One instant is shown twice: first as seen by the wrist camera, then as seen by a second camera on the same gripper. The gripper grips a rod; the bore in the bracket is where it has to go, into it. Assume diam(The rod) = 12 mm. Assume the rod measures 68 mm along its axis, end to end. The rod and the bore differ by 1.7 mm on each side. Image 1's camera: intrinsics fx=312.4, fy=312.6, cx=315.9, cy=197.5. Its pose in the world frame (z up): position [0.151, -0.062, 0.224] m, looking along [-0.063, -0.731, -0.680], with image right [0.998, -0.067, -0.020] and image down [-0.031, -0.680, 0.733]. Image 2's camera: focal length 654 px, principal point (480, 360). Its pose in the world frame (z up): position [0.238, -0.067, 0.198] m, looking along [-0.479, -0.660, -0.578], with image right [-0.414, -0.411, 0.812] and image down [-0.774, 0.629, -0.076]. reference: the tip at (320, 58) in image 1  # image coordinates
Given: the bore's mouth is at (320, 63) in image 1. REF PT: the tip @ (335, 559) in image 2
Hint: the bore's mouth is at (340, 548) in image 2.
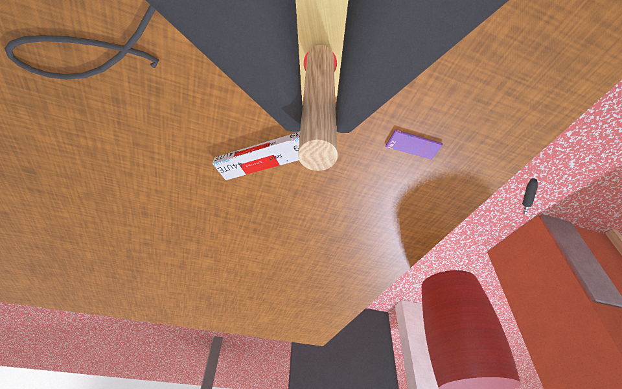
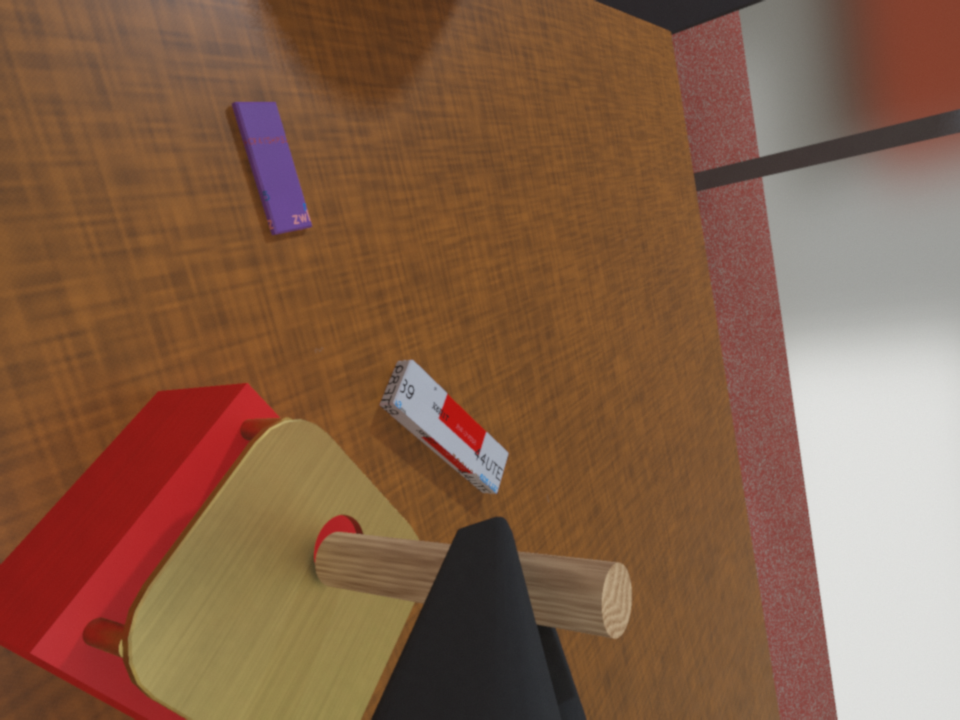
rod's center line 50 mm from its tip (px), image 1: (318, 121)
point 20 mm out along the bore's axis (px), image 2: (405, 557)
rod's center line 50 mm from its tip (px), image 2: (523, 586)
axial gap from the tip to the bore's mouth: 1.0 mm
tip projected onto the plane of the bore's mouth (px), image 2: (332, 558)
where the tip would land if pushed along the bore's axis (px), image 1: (320, 57)

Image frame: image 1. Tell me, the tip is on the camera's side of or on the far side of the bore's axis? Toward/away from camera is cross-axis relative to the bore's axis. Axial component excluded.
camera's side

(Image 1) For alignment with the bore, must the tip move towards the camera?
no
